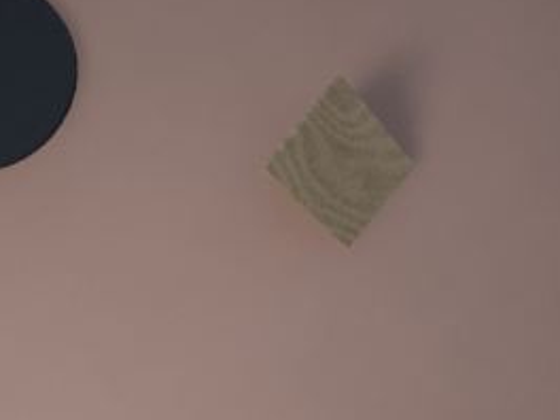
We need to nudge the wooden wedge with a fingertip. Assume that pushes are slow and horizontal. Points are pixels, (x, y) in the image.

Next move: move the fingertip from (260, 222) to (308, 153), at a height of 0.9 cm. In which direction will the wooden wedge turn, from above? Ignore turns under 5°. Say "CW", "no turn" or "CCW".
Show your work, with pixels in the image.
In the image, it goes mostly up.
The center of mass is at (331, 160).
The push's line passes left of the center of mass.
Pushing up, left of the center of mass, turns it clockwise.
Answer: CW
